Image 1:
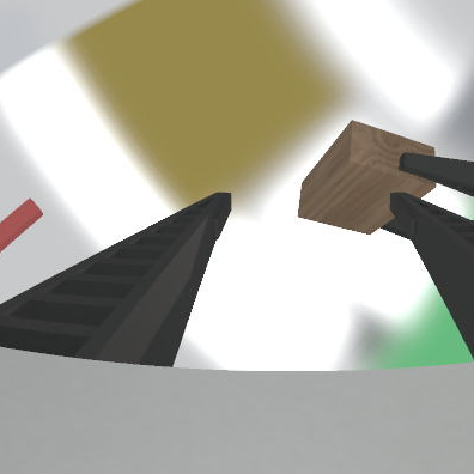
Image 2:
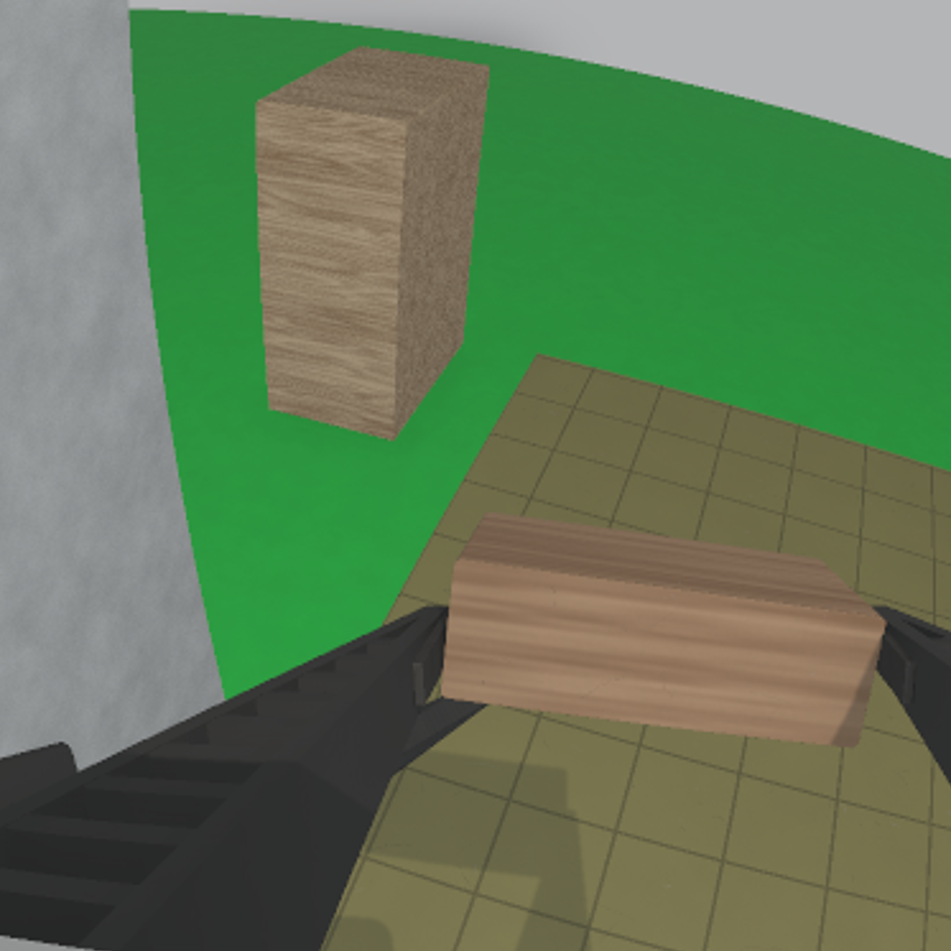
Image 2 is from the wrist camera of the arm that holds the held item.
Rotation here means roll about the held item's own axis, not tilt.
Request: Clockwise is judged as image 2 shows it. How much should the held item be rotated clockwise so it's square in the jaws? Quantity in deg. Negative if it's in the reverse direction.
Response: -8
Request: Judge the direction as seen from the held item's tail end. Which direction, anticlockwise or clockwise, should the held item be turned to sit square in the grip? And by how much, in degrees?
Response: Anticlockwise, 8 degrees
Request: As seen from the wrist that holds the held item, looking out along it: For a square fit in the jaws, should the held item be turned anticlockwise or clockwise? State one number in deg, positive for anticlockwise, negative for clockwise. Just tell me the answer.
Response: 8
